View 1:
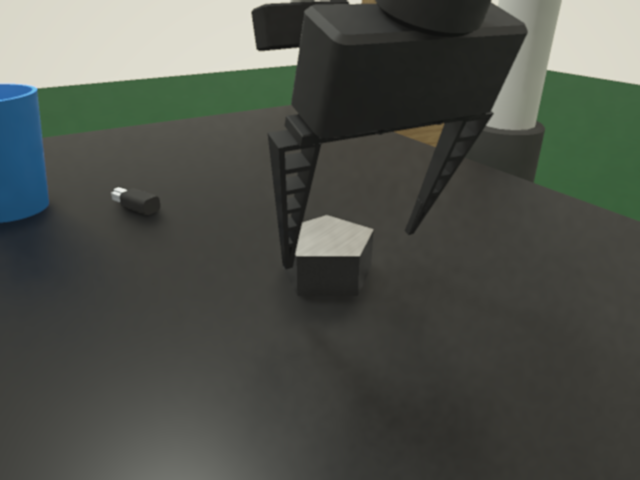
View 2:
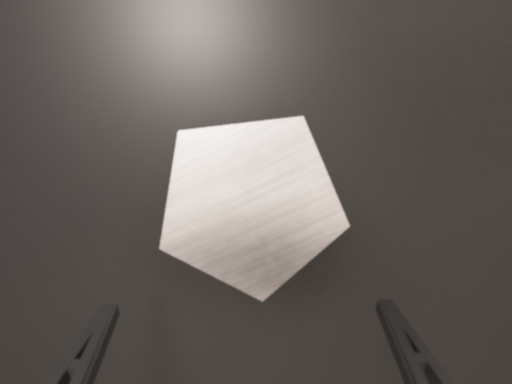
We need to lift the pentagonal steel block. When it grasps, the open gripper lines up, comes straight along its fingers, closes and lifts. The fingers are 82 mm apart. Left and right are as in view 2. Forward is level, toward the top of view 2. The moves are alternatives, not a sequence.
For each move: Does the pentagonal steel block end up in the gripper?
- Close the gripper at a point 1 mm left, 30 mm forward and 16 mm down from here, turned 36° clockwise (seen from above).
Yes
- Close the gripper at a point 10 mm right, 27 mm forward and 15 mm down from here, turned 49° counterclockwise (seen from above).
Yes
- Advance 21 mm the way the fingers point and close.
No
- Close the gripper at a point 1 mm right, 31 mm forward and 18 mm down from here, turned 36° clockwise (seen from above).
Yes
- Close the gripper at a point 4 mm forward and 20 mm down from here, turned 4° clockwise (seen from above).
No
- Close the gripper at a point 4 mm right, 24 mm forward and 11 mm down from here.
Yes
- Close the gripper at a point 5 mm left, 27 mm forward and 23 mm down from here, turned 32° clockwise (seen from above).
Yes
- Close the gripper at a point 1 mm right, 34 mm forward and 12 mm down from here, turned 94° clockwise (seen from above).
Yes
